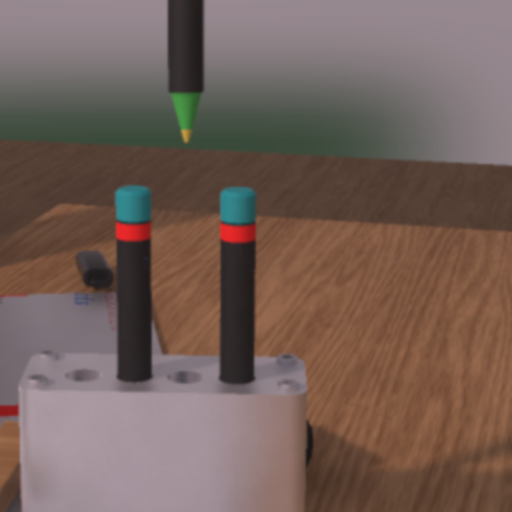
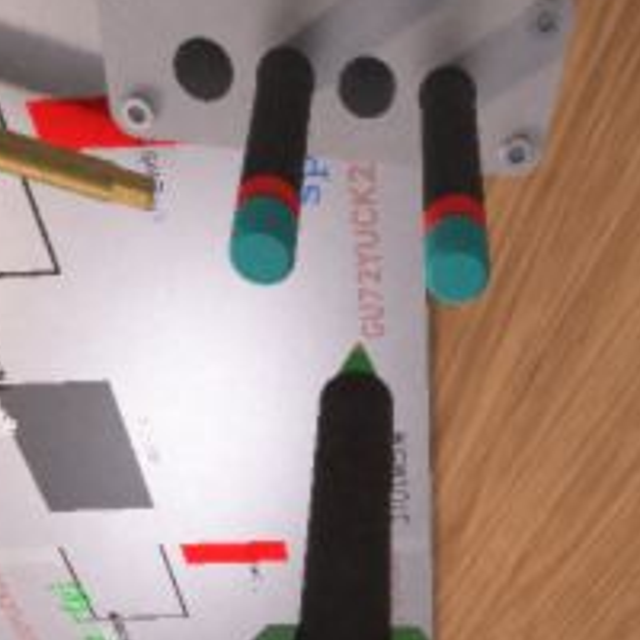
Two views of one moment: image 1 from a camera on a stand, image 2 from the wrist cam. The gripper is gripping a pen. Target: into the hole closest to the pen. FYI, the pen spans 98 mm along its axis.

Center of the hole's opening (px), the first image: (185,377)
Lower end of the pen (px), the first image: (186,142)
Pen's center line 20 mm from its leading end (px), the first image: (186,73)
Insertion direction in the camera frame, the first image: [0.00, 0.98, 0.20]
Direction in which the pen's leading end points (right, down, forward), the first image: [0.01, 0.99, 0.10]
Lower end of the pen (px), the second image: (359,345)
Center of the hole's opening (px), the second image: (367,88)
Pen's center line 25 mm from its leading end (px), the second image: (354,448)
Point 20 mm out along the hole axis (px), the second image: (365,142)
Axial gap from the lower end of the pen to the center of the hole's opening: 73.2 mm
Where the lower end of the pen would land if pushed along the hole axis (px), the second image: (367,105)
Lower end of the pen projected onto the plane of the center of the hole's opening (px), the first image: (186,380)

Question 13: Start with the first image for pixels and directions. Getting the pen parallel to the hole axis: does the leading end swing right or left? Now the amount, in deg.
0 degrees

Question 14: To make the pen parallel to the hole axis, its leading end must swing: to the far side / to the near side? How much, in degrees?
6 degrees to the far side

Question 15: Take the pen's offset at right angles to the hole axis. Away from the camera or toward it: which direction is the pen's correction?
Away from the camera.

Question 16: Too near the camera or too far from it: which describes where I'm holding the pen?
Too near the camera.
